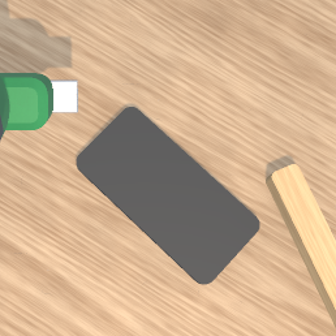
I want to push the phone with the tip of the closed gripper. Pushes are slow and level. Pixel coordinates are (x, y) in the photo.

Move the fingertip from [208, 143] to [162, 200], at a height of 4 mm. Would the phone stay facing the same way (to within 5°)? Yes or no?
Yes
